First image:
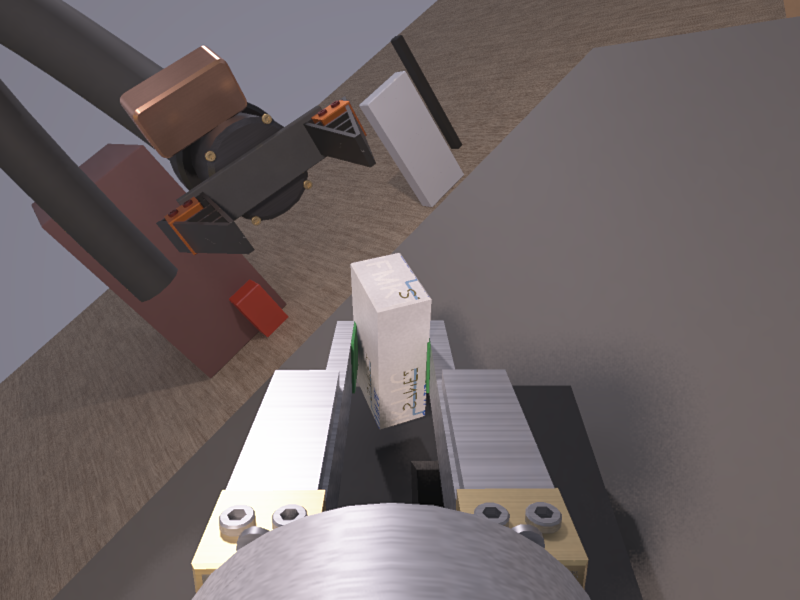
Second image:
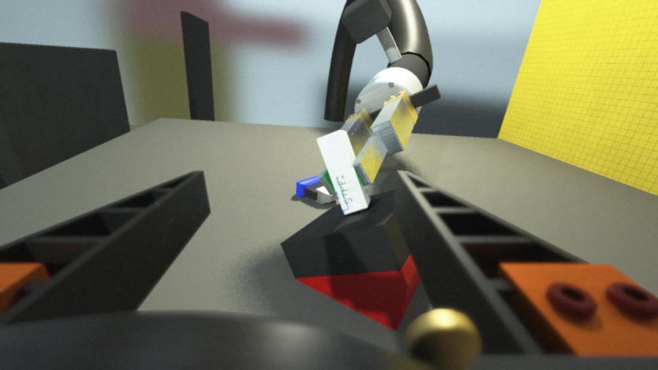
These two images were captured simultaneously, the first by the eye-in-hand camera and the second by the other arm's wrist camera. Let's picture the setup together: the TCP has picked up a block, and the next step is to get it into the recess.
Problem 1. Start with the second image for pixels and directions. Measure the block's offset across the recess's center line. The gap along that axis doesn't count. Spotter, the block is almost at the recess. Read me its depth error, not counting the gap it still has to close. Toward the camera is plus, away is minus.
+40 mm

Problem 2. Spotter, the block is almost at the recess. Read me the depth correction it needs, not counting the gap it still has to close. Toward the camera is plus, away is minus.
-40 mm

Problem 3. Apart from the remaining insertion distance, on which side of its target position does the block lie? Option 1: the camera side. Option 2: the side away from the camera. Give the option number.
1

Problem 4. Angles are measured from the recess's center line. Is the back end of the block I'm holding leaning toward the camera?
No.

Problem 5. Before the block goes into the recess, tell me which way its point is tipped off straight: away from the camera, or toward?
Toward
